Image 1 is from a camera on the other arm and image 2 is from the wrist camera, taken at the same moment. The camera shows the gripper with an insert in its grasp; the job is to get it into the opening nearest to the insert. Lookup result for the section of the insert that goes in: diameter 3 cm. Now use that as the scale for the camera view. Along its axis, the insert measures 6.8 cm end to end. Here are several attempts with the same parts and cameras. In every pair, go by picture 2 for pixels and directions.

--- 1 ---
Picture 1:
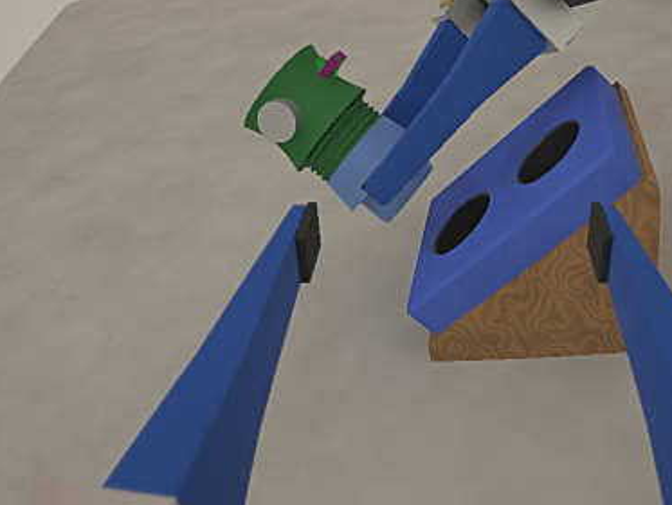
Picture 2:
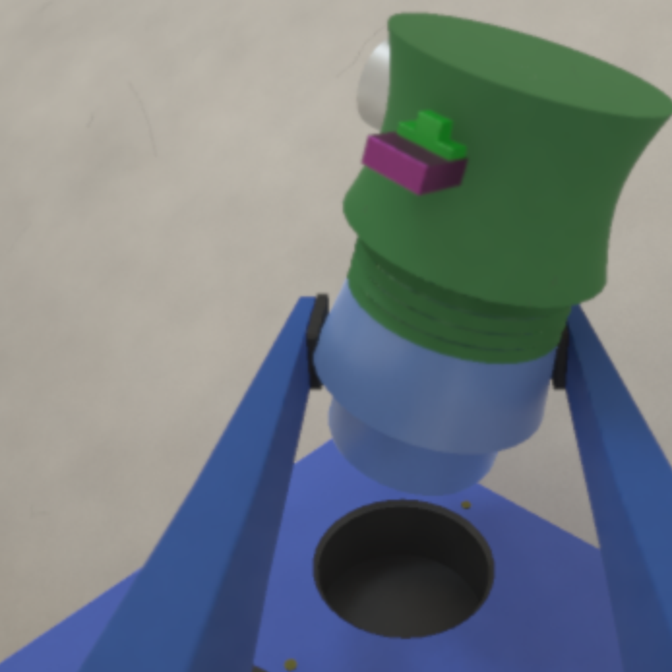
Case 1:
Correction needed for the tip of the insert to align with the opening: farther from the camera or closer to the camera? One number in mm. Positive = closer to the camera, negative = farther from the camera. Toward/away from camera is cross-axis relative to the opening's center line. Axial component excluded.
5.1
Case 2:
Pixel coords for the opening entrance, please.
(404, 562)
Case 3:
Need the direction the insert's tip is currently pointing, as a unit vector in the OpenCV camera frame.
[-0.27, 0.88, 0.40]

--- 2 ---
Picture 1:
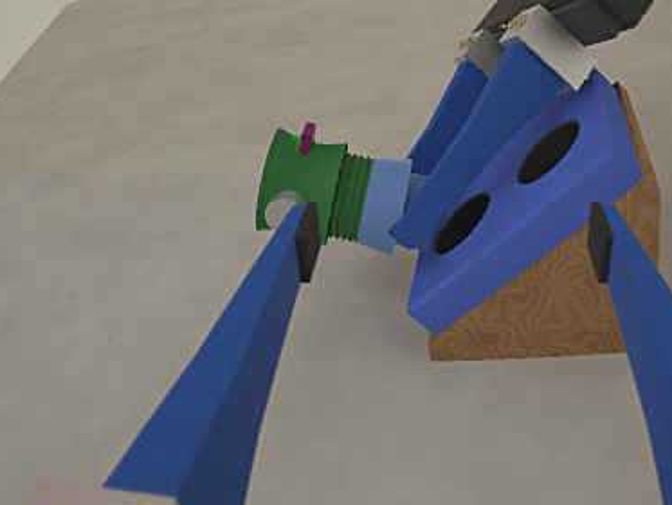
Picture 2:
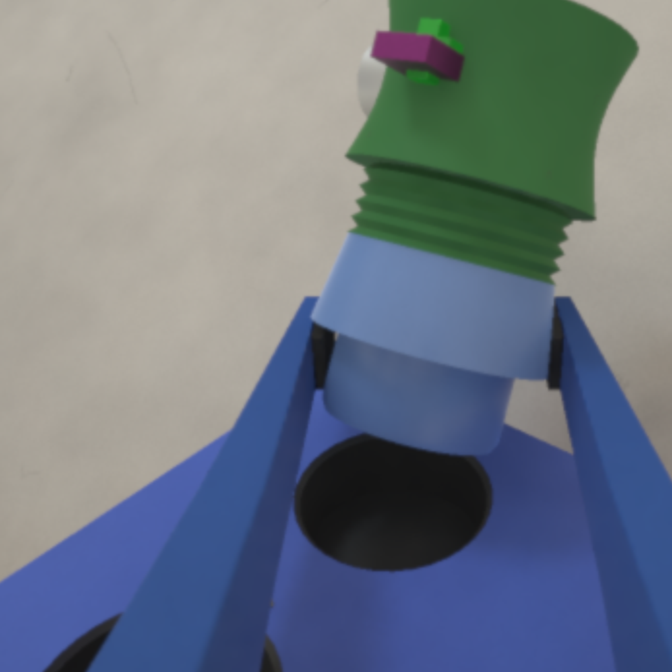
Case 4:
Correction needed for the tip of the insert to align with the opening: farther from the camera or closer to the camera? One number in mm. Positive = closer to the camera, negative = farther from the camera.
4.3
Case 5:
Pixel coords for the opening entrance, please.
(393, 492)
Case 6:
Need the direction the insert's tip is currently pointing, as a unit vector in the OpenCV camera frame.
[-0.25, 0.97, -0.02]

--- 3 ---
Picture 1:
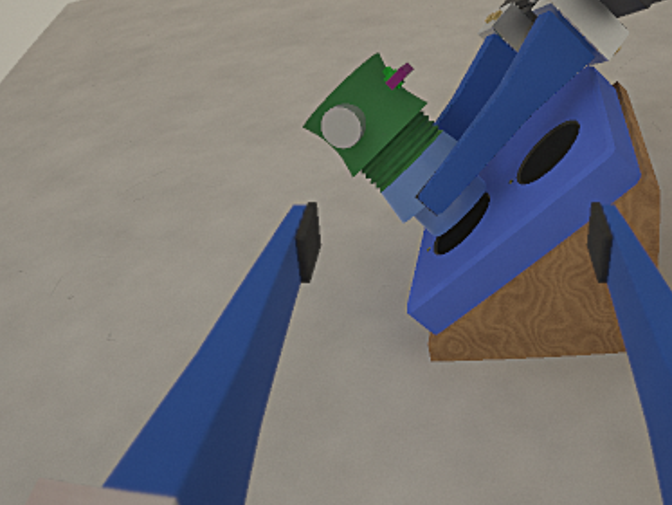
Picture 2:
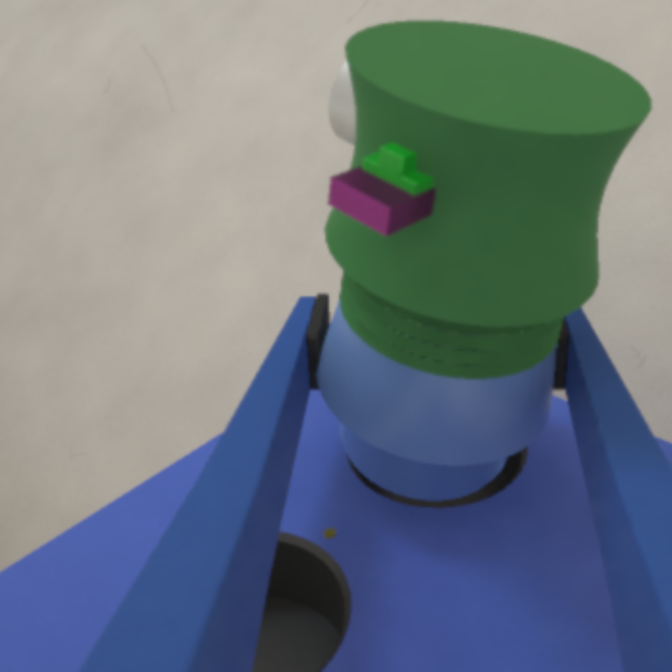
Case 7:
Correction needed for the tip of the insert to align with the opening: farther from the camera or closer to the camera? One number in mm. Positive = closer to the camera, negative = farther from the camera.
-3.3
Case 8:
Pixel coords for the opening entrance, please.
(437, 444)
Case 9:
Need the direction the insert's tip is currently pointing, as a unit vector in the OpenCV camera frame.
[-0.16, 0.85, 0.49]

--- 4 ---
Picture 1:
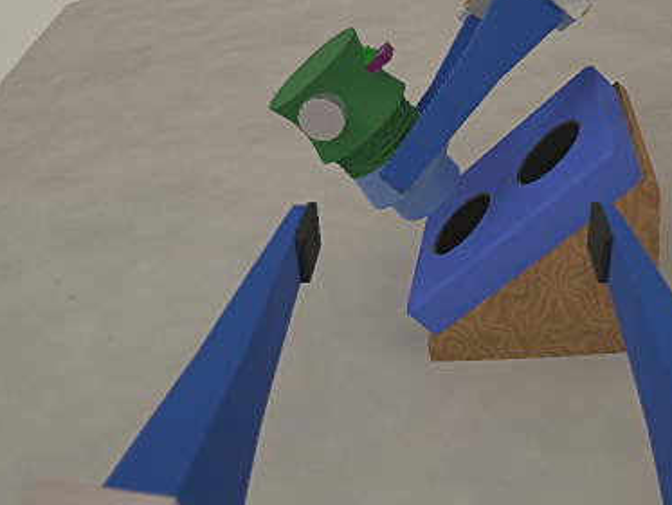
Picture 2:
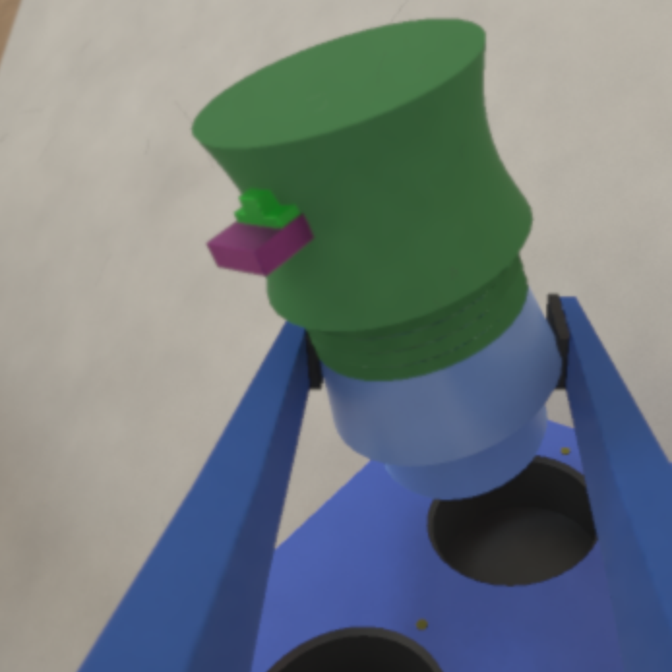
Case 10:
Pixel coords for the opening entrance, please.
(514, 514)
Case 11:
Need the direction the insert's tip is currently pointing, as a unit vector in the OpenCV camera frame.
[0.27, 0.84, 0.47]

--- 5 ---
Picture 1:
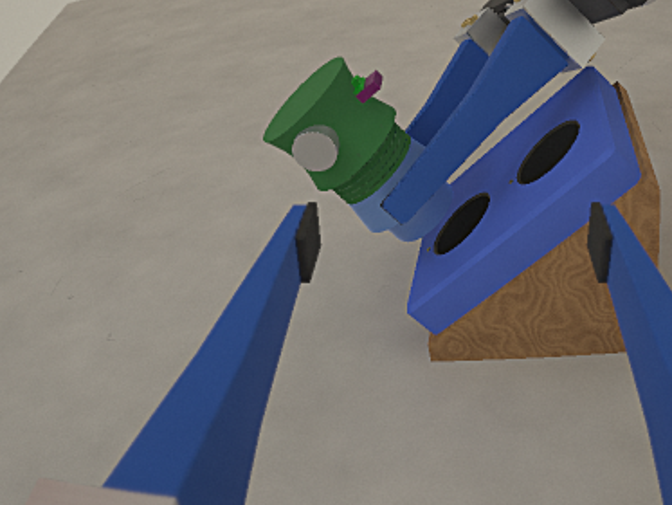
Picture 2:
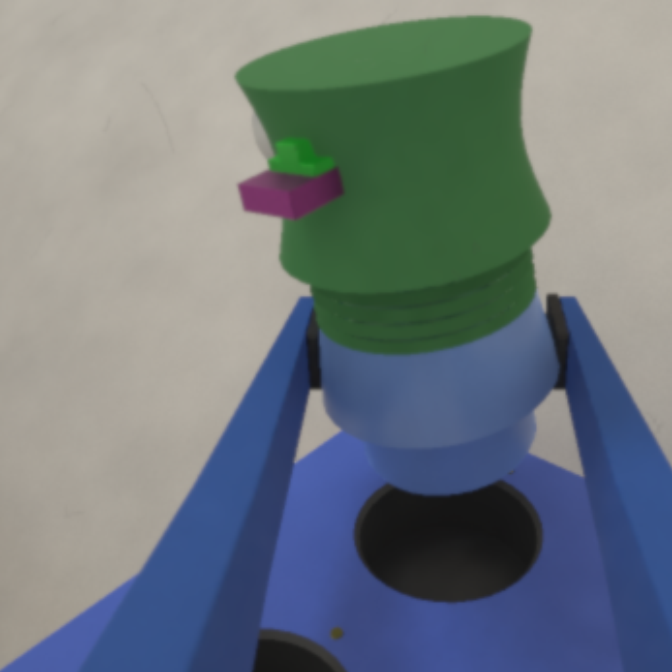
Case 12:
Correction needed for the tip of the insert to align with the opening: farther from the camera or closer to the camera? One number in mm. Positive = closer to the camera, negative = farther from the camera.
6.4
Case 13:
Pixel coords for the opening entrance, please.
(448, 528)
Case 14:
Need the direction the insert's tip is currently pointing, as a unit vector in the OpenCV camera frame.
[0.15, 0.91, 0.40]

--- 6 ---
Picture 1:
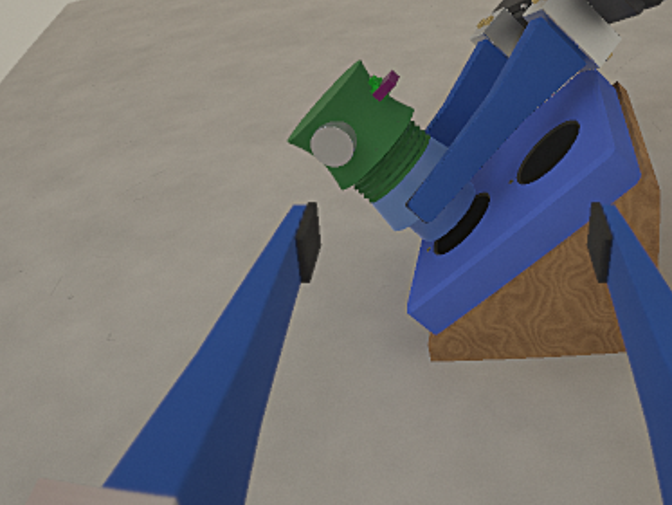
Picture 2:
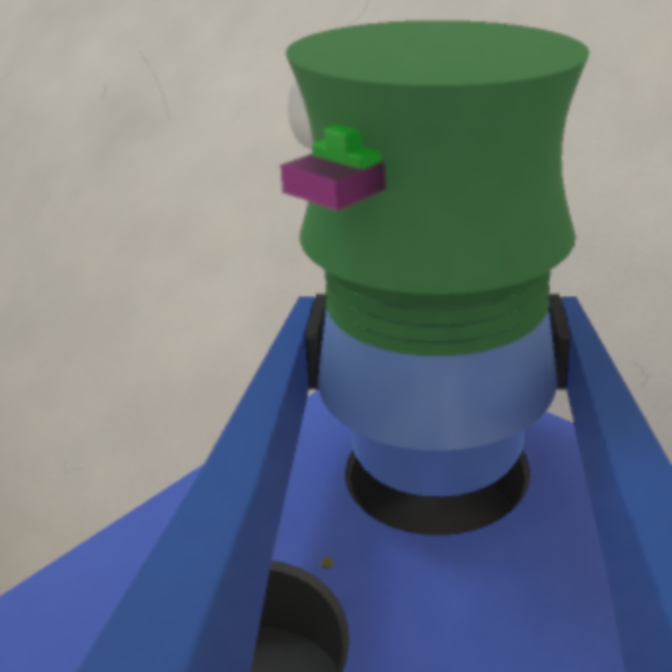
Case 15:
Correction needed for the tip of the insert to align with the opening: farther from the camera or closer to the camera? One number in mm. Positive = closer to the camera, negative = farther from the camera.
0.0
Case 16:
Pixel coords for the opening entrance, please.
(437, 468)
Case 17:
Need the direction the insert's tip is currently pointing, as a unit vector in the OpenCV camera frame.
[0.00, 0.91, 0.42]
